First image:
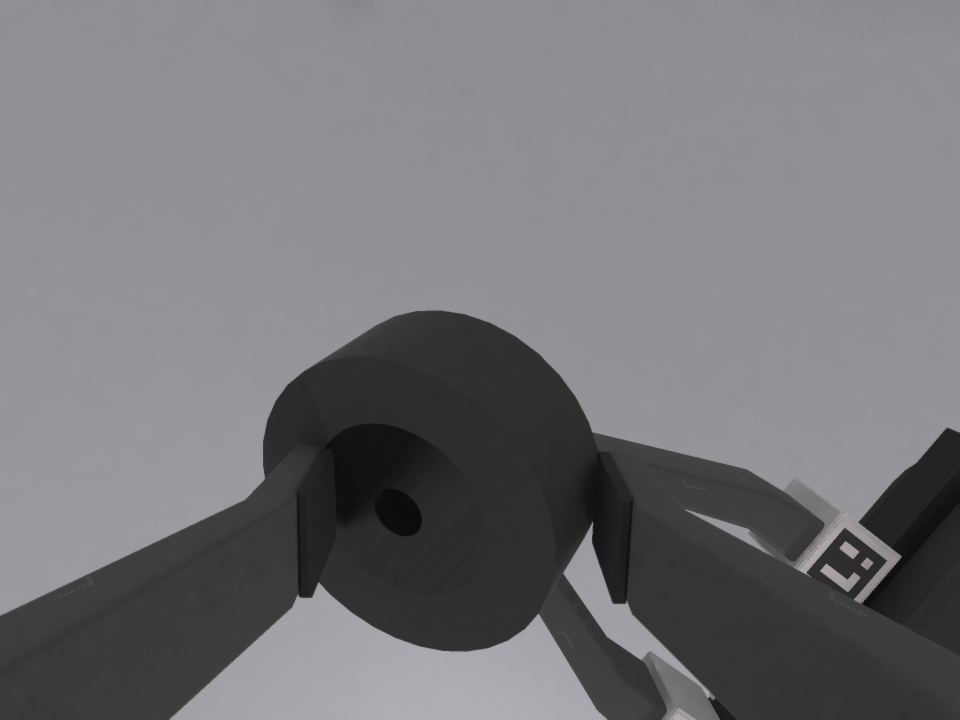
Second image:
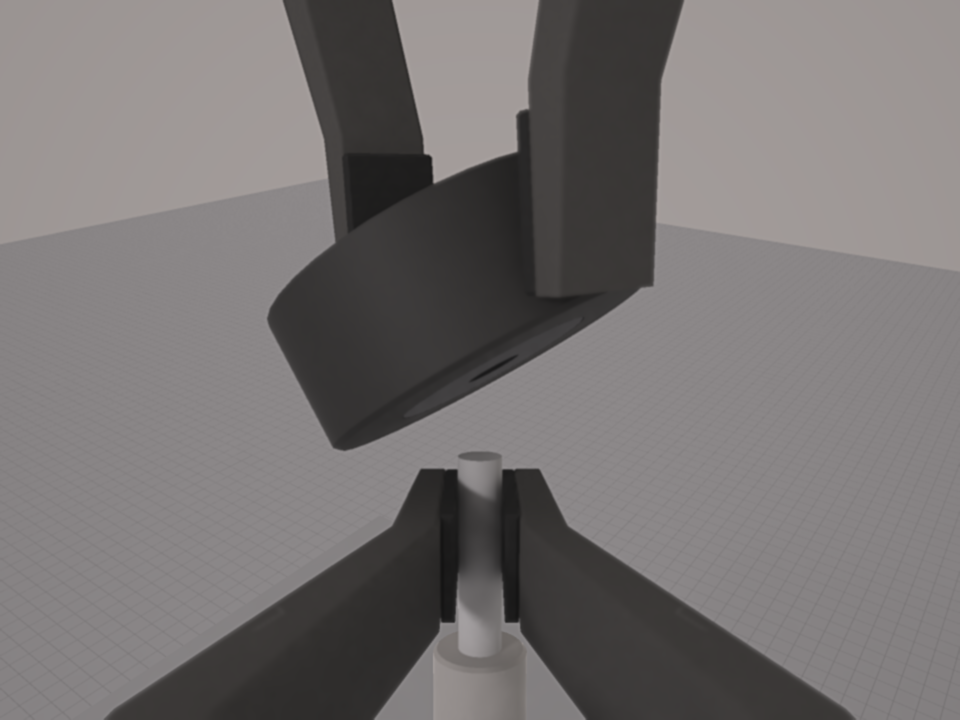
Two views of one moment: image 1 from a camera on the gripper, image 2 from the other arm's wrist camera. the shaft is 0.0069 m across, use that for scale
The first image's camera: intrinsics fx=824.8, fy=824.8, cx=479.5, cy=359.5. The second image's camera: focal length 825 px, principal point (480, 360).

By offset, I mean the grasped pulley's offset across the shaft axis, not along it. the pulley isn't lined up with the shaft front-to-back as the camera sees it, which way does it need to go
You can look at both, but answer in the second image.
back, away from the camera
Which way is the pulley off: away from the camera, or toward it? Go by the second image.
toward
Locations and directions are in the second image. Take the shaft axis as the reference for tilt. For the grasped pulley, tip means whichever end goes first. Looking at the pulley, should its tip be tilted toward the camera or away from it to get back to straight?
away
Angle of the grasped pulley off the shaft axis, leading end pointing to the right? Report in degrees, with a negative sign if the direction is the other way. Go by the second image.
29
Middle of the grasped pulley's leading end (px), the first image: (459, 449)
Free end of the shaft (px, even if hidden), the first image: (441, 430)
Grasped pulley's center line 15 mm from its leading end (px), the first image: (417, 493)
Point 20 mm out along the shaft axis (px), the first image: (437, 456)
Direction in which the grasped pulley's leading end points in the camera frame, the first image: [0.44, -0.38, 0.82]
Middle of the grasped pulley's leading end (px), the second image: (493, 368)
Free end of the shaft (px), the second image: (480, 456)
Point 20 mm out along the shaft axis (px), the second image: (480, 327)
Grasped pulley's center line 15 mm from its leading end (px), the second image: (445, 281)
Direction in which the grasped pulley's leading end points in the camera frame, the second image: [0.48, 0.87, -0.10]
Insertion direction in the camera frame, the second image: [0.00, 0.99, 0.11]
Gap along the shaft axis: 14.0 mm
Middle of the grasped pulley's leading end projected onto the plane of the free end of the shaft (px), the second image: (493, 460)
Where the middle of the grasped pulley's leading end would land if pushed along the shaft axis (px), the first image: (460, 431)
